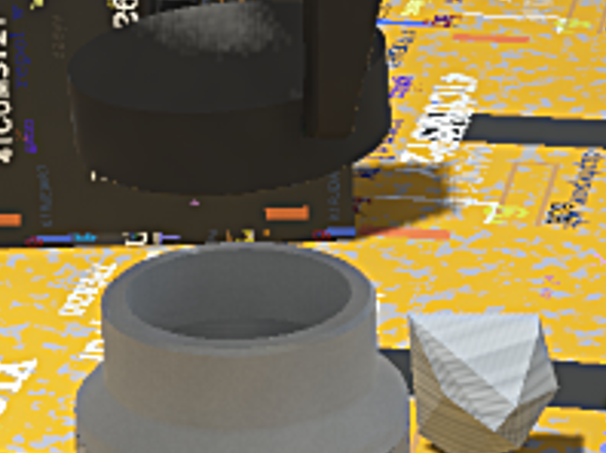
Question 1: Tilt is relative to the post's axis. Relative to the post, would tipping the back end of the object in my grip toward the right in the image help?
Yes
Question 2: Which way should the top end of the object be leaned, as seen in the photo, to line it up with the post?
Right
